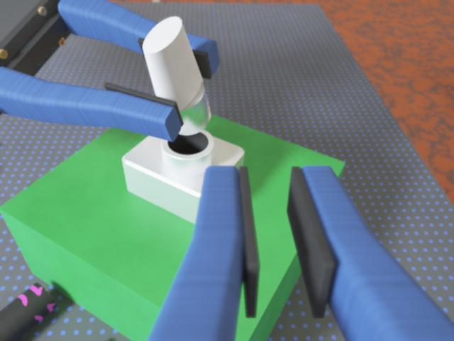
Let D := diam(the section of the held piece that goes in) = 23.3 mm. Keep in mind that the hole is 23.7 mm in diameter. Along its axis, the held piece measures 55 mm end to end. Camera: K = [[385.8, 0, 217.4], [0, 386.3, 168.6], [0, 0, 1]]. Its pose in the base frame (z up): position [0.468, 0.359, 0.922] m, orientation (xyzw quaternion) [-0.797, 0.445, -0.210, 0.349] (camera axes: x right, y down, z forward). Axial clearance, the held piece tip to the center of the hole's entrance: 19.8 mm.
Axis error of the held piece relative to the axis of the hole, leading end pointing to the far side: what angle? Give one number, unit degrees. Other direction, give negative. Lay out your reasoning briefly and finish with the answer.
If it were straight, the held piece would be seen about 56° from end-on
It's seen about 40° from end-on
Its top leans 56 - 40 = 16° to the near side, so its leading end points to the far side
=> +16
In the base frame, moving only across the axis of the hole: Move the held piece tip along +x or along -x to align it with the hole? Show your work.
Move right ≈ -1.2 mm, along [0.58, -0.82, 0.00]
Move to the far side ≈ 5.0 mm, along [0.82, 0.58, 0.00]
x: -1.2 × 0.58 + 5.0 × 0.82 = 3.4 mm
=> +x
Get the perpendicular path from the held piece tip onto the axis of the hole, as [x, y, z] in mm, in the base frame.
[3.4, 3.8, 0.0]
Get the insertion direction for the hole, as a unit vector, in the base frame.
[0.00, 0.00, -1.00]
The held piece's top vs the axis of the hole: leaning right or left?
left
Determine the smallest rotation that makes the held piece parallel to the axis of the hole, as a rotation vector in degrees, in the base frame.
[-1, 20, 0]
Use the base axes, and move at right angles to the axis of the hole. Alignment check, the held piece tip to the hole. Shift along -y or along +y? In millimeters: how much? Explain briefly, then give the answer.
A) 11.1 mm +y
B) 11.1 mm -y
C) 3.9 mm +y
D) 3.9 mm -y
Move right ≈ -1.2 mm, along [0.58, -0.82, 0.00]
Move to the far side ≈ 5.0 mm, along [0.82, 0.58, 0.00]
y: -1.2 × -0.82 + 5.0 × 0.58 = 3.9 mm
=> C
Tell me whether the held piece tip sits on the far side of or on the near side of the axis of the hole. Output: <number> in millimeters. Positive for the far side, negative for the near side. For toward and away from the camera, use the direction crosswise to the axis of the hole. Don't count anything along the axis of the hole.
-5.0
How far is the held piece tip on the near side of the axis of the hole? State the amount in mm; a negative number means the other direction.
+5.0
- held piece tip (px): [189, 118]
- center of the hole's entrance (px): [188, 141]
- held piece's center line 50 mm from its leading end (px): [165, 44]
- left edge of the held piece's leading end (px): [169, 121]
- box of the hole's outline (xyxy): [167, 129, 208, 155]
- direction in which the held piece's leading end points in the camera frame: [0.14, 0.51, 0.85]
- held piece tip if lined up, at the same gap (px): [187, 113]
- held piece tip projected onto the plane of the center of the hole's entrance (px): [190, 147]
